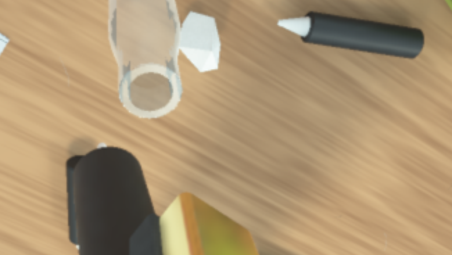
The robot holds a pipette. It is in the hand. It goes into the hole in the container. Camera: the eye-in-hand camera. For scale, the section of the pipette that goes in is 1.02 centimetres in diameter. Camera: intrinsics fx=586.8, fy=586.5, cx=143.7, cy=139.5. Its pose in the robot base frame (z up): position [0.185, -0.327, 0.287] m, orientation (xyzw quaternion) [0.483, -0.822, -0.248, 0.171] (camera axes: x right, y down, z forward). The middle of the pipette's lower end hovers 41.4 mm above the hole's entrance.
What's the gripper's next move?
Tilt the pipette's back end 6 degrees left and 9 degrees away from the camera, pivoting on its leading end. Shift the pipette 14.4 mm right and 8.8 mm away from the camera. Then guide it straight in.
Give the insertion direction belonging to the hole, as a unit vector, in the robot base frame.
[0.00, 0.00, -1.00]
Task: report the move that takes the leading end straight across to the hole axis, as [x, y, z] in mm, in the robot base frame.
[-14.5, -8.7, 0.0]
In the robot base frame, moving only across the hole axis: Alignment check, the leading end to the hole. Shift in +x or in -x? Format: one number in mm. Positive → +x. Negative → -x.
-14.5
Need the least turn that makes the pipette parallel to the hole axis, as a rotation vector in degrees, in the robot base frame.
[-10, -5, 0]
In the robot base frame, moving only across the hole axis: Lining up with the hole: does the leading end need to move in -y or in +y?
-y
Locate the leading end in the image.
(101, 146)
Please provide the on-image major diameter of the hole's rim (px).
45 px
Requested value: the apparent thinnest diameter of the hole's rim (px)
39 px
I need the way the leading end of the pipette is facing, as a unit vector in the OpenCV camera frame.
[-0.15, -0.44, 0.89]
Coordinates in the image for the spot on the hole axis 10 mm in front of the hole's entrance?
(152, 108)
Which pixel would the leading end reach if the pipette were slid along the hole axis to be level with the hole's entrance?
(104, 69)
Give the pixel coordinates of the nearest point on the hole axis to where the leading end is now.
(158, 171)
